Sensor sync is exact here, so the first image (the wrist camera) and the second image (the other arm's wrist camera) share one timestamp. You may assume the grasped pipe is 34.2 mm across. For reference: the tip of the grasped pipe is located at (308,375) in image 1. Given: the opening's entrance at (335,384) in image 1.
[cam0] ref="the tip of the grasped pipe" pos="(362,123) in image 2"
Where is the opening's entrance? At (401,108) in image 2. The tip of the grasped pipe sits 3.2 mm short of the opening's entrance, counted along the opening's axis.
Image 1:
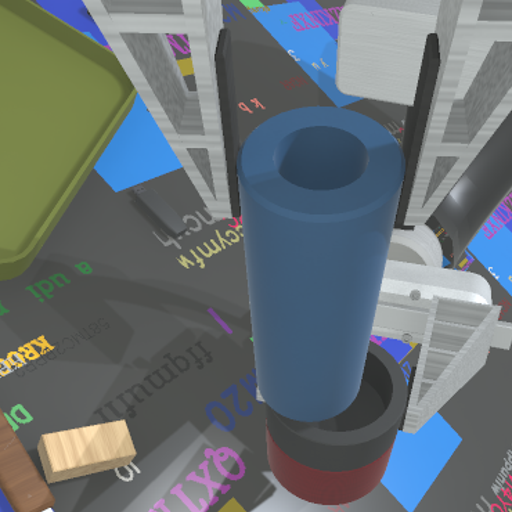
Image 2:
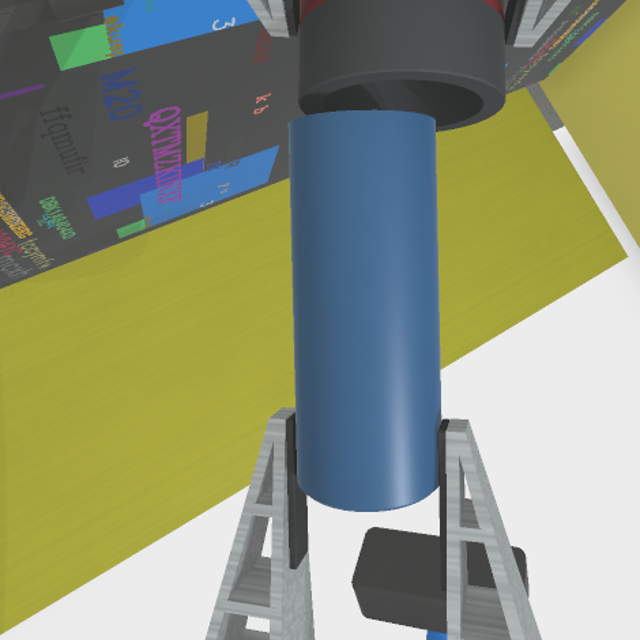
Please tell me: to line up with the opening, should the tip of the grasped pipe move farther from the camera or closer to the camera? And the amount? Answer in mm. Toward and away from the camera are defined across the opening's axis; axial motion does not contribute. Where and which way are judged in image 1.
0.1 mm closer
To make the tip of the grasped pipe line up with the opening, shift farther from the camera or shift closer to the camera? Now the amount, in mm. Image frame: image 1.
0.1 mm closer
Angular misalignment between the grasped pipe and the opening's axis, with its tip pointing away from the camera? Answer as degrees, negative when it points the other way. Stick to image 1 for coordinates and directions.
7
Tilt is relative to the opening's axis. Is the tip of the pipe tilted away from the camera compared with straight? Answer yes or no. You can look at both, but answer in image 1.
yes
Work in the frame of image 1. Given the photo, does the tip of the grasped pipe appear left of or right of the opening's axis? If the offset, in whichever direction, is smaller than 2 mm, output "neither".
left
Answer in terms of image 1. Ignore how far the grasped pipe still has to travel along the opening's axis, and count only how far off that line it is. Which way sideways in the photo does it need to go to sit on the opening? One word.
right
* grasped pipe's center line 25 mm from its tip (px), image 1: (311,330)
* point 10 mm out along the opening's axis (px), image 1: (338,364)
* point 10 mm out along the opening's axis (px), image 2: (401,150)
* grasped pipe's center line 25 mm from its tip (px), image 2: (364,230)
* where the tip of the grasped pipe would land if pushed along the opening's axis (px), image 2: (362,110)
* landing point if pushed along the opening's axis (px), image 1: (308,381)
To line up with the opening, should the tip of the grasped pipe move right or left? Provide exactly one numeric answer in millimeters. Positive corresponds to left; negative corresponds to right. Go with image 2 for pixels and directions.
-9.1
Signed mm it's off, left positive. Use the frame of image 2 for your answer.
9.1 mm
